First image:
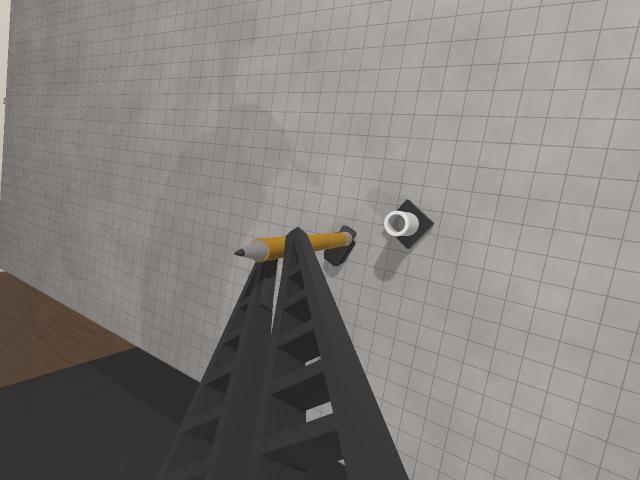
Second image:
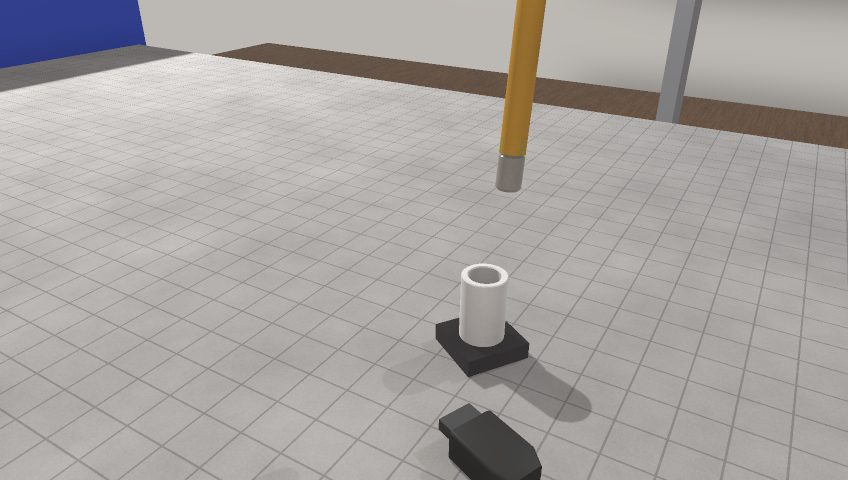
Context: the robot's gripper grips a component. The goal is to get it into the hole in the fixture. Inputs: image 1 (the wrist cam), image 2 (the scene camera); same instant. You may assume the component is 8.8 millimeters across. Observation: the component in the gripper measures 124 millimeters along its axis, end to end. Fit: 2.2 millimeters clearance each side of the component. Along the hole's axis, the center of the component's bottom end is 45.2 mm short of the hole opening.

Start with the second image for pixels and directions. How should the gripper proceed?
Swing the component's rear end 3 degrees left and 9 degrees to the near side, pivoting on its leading end. Move the component 6.2 mm left and 20.4 mm to the far side. Then push it straight in.
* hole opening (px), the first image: (395, 223)
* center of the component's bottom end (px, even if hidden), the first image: (346, 238)
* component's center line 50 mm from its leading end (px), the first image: (318, 242)
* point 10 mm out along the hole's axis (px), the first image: (391, 223)
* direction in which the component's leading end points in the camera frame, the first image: [0.36, -0.04, 0.93]
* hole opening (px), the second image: (485, 274)
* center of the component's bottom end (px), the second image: (507, 189)
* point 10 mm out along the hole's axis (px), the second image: (486, 252)
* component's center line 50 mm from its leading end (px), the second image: (527, 32)
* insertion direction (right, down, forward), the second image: [-0.01, 0.89, 0.46]
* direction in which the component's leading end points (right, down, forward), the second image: [-0.08, 0.94, 0.33]
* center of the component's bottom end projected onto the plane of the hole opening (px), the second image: (499, 303)
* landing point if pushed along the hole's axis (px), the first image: (372, 237)
